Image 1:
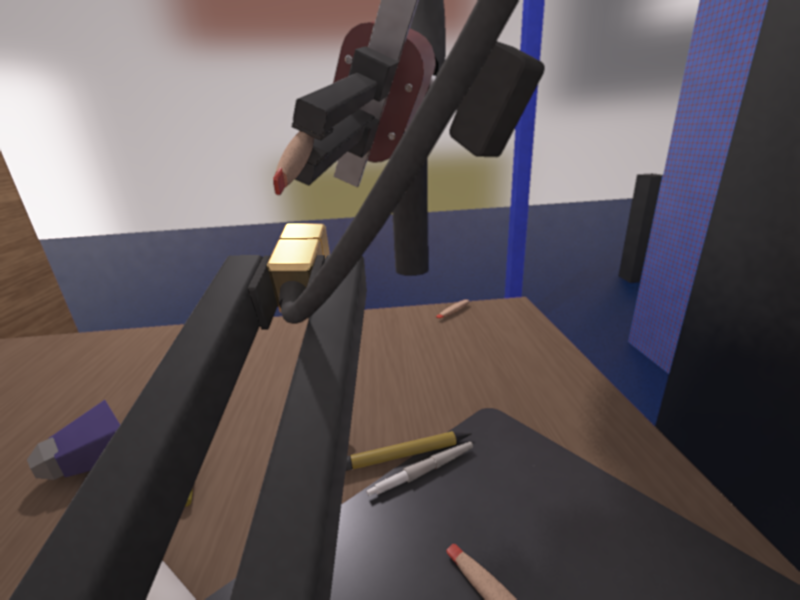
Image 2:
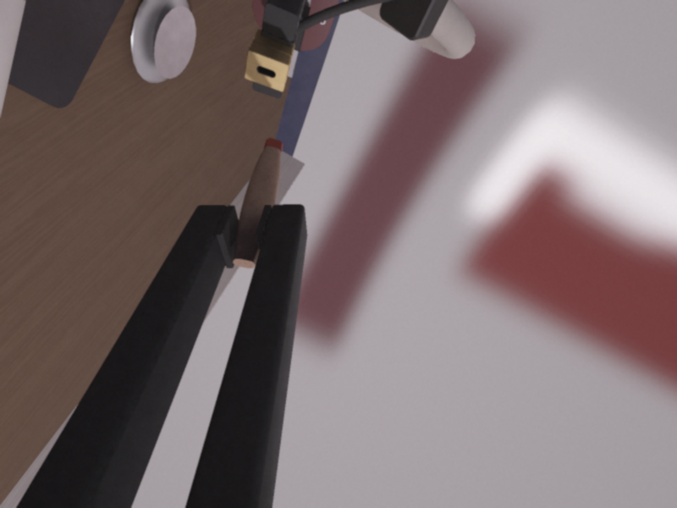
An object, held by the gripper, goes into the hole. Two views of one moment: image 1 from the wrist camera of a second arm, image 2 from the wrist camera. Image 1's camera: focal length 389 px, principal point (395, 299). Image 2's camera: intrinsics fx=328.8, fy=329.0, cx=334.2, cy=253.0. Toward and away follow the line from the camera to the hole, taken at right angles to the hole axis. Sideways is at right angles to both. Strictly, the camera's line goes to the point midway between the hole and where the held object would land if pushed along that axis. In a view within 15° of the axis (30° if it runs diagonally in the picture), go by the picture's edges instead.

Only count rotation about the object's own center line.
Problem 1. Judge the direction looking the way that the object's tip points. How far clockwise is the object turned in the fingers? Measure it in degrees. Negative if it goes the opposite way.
18.6
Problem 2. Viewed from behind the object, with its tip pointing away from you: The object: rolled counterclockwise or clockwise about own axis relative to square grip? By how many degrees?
Clockwise, 18.6°
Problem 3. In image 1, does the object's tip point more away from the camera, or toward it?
Toward
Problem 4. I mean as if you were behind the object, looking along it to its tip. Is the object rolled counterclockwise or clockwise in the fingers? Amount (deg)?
Clockwise, 18.6°
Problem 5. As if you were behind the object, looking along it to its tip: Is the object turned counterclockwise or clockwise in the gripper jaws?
Clockwise
